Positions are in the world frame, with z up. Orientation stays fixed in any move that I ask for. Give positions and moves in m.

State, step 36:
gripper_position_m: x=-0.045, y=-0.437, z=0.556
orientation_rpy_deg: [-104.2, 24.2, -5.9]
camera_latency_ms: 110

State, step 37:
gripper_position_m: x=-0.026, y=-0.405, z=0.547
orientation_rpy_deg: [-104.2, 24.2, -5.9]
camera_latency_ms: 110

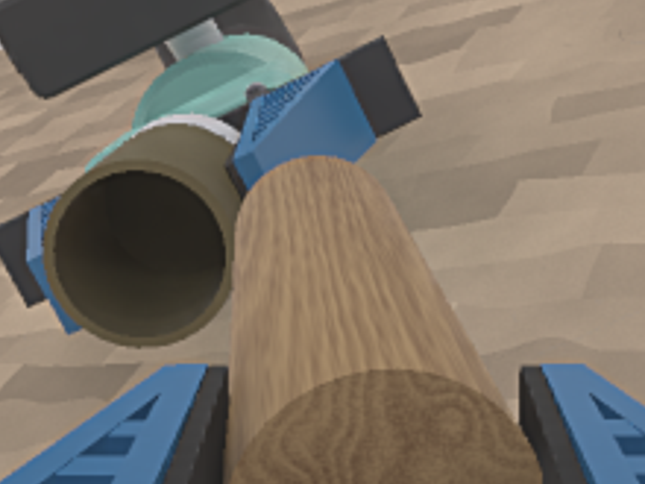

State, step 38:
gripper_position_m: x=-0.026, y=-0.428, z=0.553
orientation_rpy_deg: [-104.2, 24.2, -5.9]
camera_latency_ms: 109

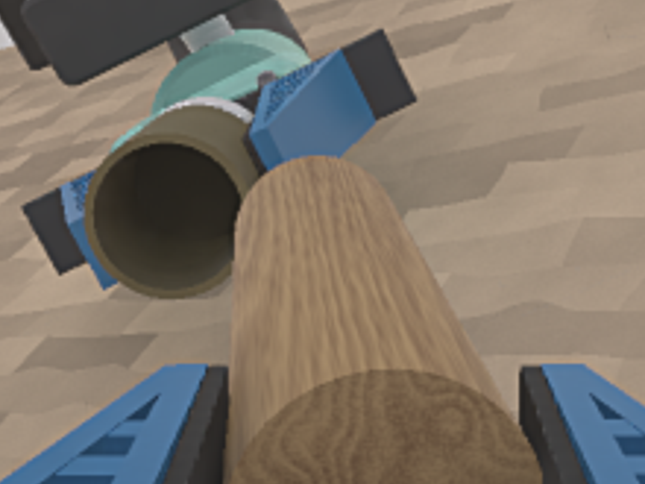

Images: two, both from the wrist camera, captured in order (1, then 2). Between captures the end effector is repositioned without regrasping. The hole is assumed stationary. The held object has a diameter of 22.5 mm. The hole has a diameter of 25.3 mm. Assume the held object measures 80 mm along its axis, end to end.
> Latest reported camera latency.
109 ms

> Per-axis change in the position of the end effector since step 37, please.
x=0.000, y=-0.023, z=0.006

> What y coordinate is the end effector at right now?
-0.428
